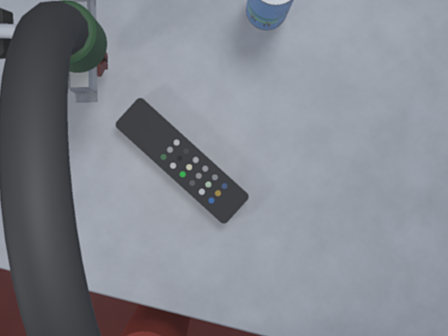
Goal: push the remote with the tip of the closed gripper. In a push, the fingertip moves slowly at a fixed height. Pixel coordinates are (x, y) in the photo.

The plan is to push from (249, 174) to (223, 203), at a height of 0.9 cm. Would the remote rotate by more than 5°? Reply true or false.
true
